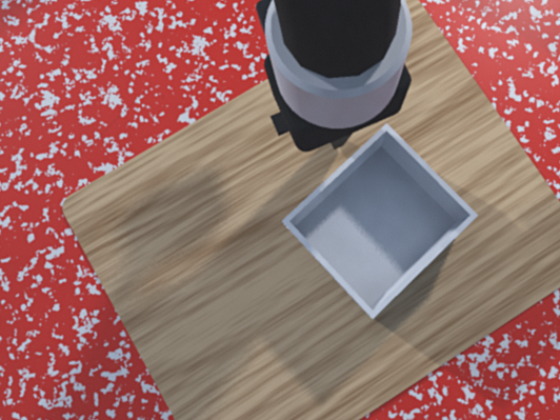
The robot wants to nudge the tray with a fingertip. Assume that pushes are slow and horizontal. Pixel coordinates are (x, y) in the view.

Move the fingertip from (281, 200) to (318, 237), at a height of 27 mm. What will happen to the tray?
It slides, and turns counterclockwise by about 20° (seen from above).
